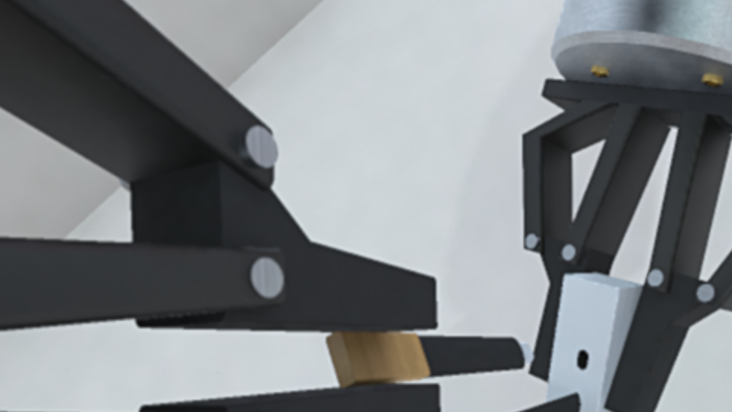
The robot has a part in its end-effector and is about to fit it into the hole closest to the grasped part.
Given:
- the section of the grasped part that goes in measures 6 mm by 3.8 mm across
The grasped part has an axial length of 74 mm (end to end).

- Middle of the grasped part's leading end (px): (526, 352)
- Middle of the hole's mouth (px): (582, 359)
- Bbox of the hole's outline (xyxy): [576, 349, 588, 370]
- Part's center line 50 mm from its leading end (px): (422, 356)
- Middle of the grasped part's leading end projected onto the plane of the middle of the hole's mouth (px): (565, 343)
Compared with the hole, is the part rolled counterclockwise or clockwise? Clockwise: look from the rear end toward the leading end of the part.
Counterclockwise
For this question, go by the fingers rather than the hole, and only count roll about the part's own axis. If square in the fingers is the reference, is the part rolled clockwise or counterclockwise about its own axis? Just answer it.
Counterclockwise
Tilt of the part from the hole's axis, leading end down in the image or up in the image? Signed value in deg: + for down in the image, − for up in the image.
4
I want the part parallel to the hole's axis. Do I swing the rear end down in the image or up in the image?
Down
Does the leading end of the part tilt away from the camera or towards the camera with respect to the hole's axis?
Away
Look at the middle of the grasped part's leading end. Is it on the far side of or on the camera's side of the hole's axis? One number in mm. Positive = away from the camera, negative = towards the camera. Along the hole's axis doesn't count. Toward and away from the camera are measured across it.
4.5
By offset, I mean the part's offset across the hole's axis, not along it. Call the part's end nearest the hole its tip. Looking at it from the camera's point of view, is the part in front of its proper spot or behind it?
behind
